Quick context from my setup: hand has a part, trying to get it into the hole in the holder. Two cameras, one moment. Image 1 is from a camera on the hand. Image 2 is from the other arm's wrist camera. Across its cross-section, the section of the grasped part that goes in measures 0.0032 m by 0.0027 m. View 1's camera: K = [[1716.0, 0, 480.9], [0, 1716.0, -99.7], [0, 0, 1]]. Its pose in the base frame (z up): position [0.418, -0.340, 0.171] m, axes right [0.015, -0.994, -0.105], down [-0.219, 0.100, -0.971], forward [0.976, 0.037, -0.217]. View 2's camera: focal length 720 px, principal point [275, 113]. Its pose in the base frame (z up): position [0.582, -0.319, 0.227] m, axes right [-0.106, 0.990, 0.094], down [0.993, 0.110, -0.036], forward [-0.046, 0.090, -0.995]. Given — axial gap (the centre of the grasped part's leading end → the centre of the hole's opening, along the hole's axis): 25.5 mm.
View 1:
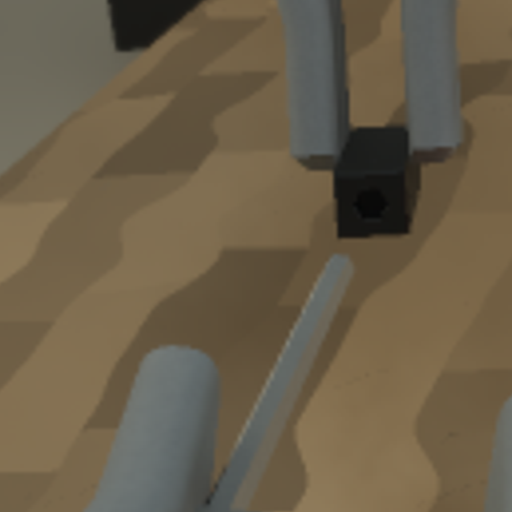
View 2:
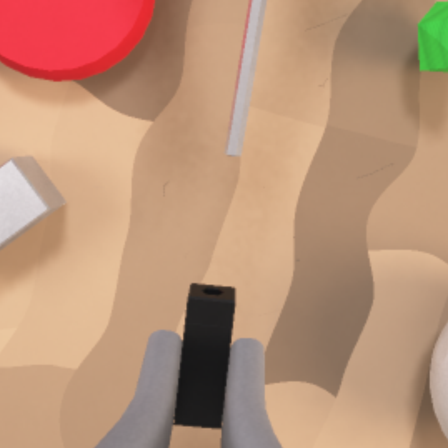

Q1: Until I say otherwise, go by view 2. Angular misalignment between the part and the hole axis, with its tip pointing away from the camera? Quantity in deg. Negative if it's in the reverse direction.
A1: -1

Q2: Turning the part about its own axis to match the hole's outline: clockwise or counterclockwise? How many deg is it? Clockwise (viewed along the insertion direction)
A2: Unclear from this view: probably between 4° clockwise and 32° counterclockwise. I'd look again from closer, or from another side.

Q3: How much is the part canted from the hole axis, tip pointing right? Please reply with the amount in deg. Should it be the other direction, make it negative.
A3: -3

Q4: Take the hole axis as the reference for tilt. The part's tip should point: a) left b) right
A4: b

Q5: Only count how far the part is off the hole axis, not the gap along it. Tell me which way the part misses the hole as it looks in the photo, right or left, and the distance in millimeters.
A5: Right, 0.8 millimeters

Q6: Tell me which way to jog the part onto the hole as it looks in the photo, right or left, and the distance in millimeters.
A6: Left, 0.8 millimeters
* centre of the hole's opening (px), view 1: [370, 205]
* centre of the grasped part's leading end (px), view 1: [340, 267]
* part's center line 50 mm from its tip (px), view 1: [236, 484]
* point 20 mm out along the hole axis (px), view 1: [353, 256]
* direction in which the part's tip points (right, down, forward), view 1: [0.08, -0.12, 0.99]
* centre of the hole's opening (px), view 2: [212, 291]
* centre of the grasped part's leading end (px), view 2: [232, 155]
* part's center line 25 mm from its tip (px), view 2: [255, 17]
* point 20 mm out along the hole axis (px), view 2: [224, 184]
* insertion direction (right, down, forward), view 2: [-0.12, 0.99, 0.08]
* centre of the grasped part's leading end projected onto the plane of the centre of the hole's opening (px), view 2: [216, 292]
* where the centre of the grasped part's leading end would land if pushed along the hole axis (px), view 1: [363, 200]

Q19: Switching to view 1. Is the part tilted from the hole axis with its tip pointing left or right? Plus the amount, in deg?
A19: right, 2°

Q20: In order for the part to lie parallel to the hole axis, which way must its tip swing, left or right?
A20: left

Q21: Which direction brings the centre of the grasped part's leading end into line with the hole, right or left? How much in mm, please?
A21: right, 1.0 mm

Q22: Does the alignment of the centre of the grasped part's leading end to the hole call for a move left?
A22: no
